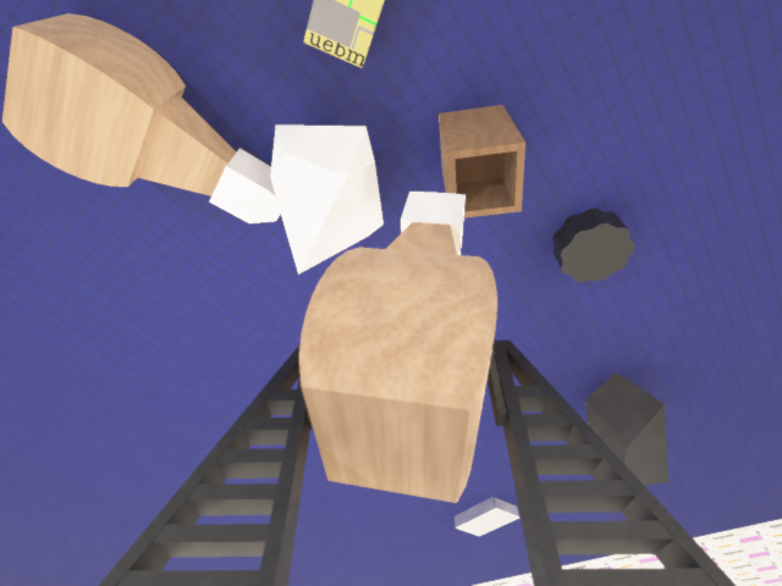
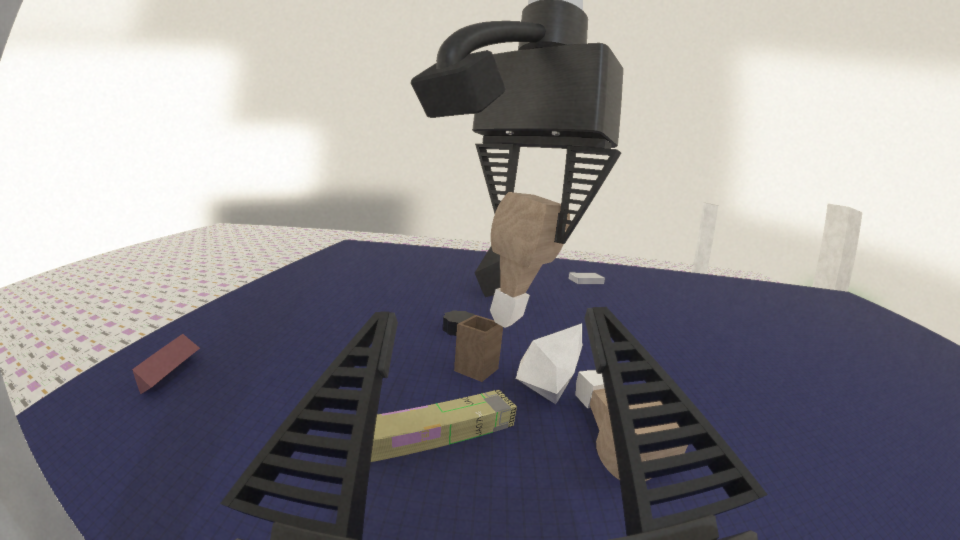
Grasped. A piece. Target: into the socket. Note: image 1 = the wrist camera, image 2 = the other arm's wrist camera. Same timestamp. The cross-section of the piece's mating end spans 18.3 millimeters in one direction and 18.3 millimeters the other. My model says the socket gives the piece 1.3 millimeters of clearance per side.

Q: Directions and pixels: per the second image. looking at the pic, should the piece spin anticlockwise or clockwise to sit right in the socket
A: anticlockwise

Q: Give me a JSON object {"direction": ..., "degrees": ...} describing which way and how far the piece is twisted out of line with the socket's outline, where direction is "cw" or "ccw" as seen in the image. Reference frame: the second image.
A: {"direction": "cw", "degrees": 6}

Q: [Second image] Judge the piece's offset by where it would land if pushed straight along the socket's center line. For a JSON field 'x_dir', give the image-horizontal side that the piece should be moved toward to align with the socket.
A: left

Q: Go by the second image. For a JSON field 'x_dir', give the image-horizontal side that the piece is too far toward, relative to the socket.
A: right

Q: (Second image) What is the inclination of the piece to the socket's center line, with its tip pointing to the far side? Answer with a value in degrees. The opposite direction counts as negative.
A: 4

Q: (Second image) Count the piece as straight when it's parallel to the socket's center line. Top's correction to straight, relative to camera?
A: 4° away from the camera.

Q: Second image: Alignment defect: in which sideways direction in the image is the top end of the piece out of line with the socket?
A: Right

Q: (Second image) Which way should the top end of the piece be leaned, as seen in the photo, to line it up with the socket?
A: Left

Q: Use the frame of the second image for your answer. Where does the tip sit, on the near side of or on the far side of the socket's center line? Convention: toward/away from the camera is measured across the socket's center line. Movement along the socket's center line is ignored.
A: Near side

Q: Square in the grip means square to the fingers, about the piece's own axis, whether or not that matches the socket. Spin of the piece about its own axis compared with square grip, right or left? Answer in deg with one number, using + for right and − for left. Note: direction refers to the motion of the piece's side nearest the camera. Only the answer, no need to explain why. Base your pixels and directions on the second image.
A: 0
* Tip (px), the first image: (439, 204)
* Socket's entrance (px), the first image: (485, 183)
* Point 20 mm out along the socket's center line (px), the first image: (495, 211)
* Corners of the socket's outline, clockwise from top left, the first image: (454, 158), (517, 150), (514, 206), (457, 212)
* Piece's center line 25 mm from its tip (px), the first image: (430, 244)
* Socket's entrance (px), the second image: (480, 323)
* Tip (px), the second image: (503, 323)
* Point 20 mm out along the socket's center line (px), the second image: (483, 299)
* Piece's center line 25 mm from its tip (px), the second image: (512, 293)
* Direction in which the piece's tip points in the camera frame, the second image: [-0.24, 0.92, 0.32]
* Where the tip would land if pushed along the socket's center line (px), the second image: (502, 328)
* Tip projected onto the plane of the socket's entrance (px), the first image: (438, 199)

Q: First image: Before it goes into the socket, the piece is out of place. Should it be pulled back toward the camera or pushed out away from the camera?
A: Pulled back

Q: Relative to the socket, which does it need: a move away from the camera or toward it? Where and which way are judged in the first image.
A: toward
